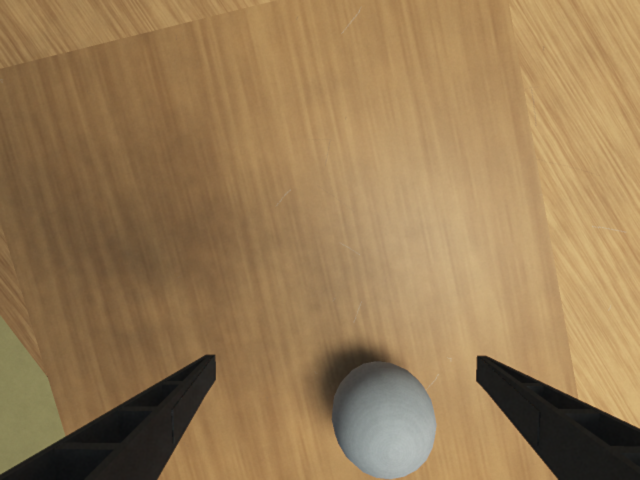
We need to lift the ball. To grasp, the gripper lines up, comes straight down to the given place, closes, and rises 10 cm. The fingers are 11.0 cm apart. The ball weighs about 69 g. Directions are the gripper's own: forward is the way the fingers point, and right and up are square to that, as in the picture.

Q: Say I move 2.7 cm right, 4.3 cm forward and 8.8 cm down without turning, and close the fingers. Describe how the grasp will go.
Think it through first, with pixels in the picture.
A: Open fingertips: [290, 477] and [479, 478]
Their height above the table: 3.8 cm
Way in: clear.
The fingers overlap it by 0.5 cm from their tips.
They meet a corner or a slope.
That's too steep for friction to hold.
Answer: It slips out as the fingers close.

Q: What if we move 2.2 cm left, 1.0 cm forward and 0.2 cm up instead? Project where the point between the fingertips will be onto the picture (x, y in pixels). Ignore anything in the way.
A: [295, 352]

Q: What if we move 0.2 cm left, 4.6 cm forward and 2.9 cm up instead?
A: [335, 278]
